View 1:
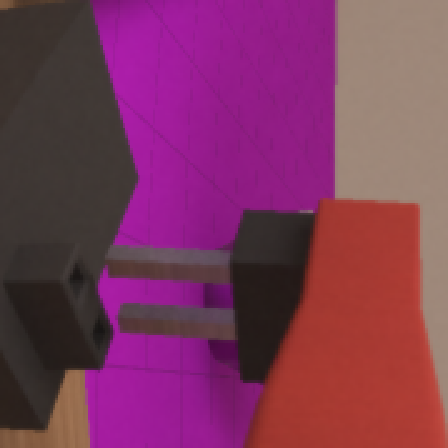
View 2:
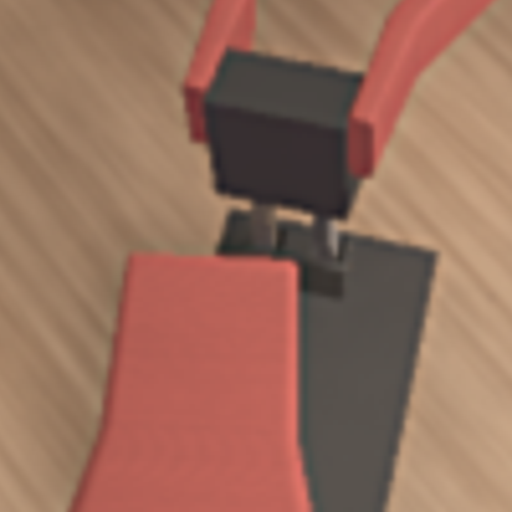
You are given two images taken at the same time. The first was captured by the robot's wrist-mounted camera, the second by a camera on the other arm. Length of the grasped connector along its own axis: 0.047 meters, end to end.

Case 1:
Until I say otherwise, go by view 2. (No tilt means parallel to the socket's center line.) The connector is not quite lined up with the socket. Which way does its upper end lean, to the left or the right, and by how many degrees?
To the left, 6°

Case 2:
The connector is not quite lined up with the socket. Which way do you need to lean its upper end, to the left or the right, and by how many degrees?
To the right, 6°

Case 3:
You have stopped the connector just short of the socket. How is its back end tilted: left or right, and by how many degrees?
Left, 6°

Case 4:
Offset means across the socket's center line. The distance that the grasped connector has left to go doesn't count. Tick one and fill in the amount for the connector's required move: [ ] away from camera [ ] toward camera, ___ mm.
Away from camera, 4.0 mm

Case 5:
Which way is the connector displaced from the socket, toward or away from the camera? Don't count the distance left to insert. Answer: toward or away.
toward

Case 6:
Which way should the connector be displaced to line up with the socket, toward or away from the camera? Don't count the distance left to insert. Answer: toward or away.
away

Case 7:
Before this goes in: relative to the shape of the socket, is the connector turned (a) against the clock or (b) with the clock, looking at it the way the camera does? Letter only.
b
